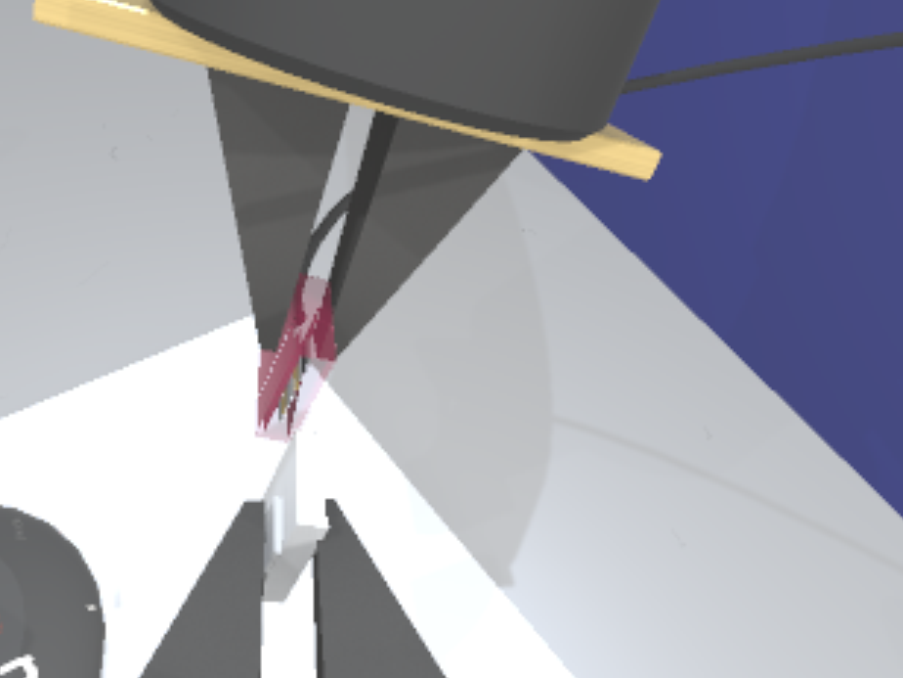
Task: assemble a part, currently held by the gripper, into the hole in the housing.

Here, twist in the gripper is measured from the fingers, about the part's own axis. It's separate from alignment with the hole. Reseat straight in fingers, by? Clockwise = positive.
-16°
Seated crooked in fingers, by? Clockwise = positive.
+16°
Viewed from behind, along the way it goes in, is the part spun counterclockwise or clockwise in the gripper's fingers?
clockwise
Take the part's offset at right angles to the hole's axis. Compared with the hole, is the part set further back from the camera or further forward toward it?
Further back
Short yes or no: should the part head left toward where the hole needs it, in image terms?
No
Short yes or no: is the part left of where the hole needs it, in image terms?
Yes
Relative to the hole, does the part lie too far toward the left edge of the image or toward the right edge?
It lies too far toward the left edge.
